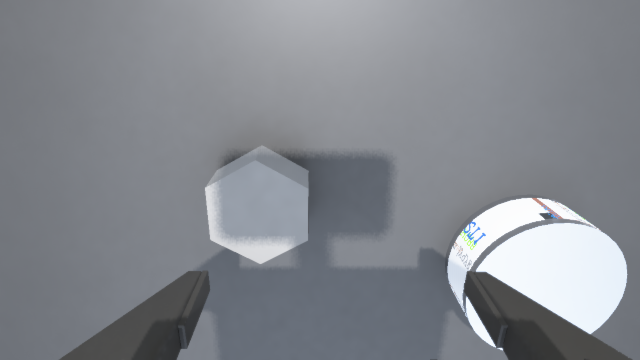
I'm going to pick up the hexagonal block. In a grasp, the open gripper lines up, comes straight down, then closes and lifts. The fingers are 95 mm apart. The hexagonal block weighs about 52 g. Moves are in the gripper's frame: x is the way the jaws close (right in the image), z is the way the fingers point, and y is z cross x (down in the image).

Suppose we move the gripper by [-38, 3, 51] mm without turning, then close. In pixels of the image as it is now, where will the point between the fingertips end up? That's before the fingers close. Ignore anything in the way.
[255, 221]

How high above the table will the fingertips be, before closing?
31 mm

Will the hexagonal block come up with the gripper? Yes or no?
No

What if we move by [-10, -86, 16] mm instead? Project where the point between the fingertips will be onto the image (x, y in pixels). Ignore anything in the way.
[312, 33]
